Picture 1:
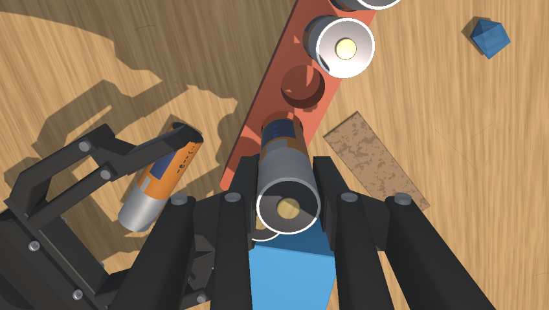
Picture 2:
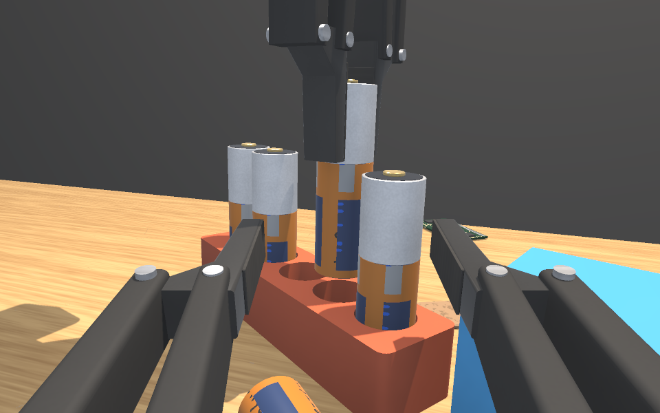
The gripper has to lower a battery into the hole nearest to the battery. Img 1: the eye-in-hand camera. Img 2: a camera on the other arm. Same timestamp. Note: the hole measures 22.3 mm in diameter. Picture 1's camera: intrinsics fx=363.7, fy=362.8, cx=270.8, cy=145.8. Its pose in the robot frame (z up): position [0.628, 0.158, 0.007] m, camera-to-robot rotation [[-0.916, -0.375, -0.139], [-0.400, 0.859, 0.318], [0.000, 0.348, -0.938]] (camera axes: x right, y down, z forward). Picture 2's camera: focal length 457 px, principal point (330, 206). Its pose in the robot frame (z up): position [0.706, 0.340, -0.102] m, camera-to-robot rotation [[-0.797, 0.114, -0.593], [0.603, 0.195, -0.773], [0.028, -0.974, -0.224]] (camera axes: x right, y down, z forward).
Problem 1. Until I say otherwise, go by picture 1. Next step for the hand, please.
It's lined up and straight, so guide it straight in.
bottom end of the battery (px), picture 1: (282, 137)
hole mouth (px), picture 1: (282, 131)
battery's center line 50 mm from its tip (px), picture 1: (286, 180)
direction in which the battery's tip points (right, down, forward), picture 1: [0.00, -0.35, 0.94]
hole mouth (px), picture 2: (340, 290)
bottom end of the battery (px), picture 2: (341, 269)
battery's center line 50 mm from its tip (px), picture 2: (345, 140)
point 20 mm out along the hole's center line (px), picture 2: (342, 242)
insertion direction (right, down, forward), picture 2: [-0.03, 0.97, 0.22]
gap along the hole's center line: 9 mm
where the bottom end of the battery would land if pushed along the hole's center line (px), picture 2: (340, 290)
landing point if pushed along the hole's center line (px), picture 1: (281, 131)

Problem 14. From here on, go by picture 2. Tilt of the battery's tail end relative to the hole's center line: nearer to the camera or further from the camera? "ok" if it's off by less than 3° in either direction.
ok

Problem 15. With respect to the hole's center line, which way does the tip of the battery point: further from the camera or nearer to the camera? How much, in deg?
0°

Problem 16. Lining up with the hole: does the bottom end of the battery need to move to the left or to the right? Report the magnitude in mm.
0 mm
